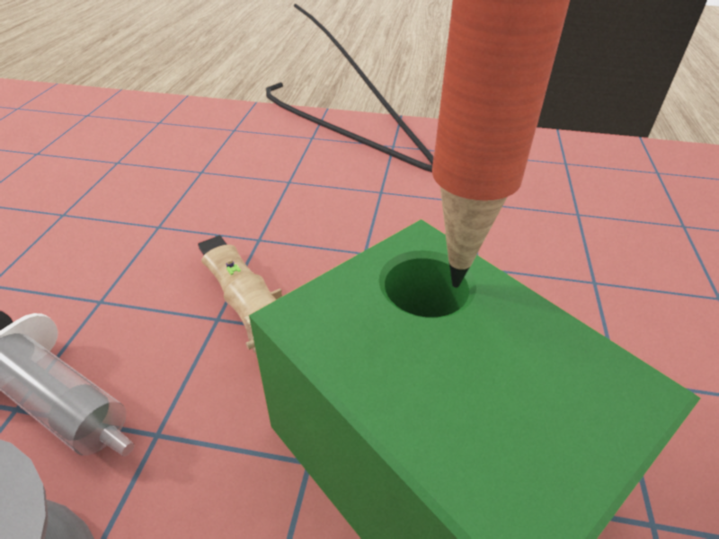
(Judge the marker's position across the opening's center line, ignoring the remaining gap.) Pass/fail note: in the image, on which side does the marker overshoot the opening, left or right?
Right

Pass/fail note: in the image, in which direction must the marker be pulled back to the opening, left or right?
Left
